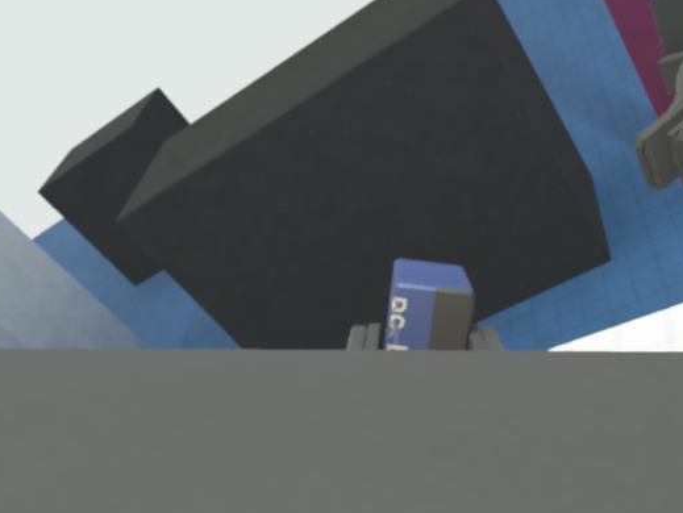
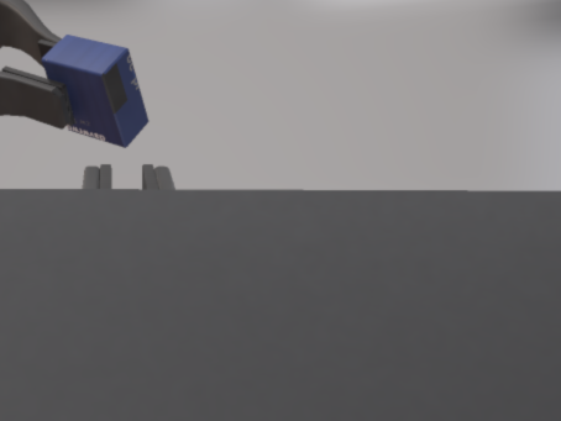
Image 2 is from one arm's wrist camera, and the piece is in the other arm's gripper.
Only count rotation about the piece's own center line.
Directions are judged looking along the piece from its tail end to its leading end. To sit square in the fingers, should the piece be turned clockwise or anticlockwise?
anticlockwise
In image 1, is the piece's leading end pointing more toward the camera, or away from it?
away
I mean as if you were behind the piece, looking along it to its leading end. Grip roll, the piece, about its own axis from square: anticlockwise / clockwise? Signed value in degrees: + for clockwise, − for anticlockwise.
6.6
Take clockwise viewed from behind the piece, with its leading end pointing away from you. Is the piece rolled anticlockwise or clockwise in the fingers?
clockwise
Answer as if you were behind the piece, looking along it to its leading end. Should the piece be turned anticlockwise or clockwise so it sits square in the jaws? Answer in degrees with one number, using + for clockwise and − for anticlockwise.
-6.6
